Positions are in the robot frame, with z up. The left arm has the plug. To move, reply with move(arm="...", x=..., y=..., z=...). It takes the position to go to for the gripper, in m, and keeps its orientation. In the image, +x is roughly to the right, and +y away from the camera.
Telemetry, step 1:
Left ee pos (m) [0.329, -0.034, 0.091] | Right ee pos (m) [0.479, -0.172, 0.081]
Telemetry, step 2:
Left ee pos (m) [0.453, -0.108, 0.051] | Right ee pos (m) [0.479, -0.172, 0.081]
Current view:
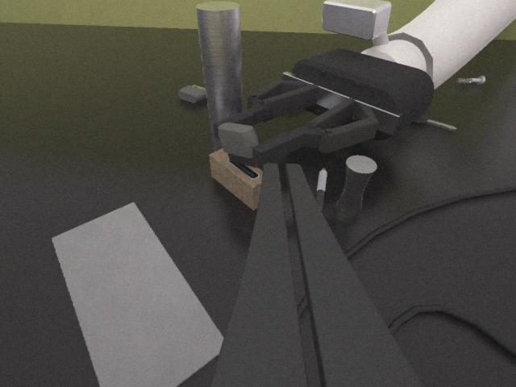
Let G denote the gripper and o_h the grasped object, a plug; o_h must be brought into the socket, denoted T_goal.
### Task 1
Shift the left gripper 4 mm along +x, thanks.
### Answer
move(arm="left", x=0.457, y=-0.108, z=0.051)
